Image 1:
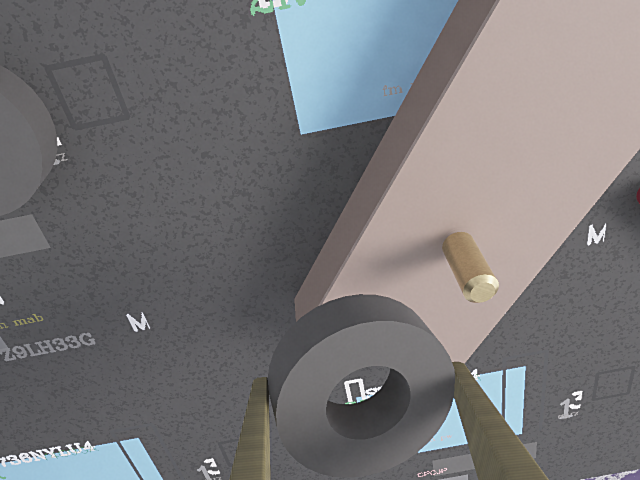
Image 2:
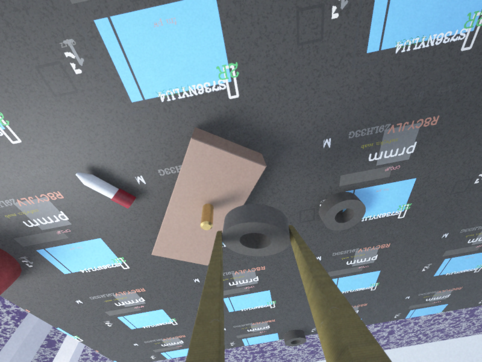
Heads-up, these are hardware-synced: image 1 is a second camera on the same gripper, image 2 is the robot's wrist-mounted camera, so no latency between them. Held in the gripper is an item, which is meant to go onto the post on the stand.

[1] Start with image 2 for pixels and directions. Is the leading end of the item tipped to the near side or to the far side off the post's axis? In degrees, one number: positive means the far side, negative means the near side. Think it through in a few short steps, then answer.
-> If it were straight, the item would be seen about 46° from end-on
It's seen about 57° from end-on
Its back end leans 57 - 46 = 11° to the far side, so its leading end points to the near side
Answer: -11
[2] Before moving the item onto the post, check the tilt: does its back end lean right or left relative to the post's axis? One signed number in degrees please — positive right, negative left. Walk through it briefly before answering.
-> Leading end at [255, 223]
10 mm back along its center line: [255, 237]
If it were straight, that would be at [258, 235]
The difference has a component of 2.5 px left
At about 1.63 px/mm, that's 2.5 / 1.63 = 1.5 mm
Its back end leans asin(1.5 / 10) = 9° that way, so its leading end points right
Answer: -9
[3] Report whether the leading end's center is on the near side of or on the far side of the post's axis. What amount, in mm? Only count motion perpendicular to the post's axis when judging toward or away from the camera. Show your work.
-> Image 2: leading end at [255, 223], post at [206, 227]
Image 1: leading end at [352, 370], post at [482, 292]
Let g be the gap along the axis, d the offset away from image 2's camera, and s the offset to the right in image 2
s ≈ 33.5 mm
In image 2 it looks -3.8 mm out along the axis: 0.72 g + 0.68 d - 0.11 s = -3.8
In image 1 it looks 3.7 mm out along the axis: 0.7 g - 0.62 d - 0.35 s = 3.7
Solving: g = 11.3 mm, d = -12.1 mm
Answer: near side, 12.1 mm
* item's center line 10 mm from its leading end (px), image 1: [365, 396]
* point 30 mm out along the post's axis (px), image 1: [532, 386]
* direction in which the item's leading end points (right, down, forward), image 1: [-0.23, -0.36, 0.90]
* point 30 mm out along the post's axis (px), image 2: [203, 264]
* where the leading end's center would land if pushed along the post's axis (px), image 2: [253, 211]
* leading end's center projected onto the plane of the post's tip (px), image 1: [346, 337]
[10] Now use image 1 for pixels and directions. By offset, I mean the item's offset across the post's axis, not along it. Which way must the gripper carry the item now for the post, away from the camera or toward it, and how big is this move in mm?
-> Toward the camera, 0.7 mm.
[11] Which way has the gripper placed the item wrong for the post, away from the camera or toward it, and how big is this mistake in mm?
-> Away from the camera, 0.7 mm.
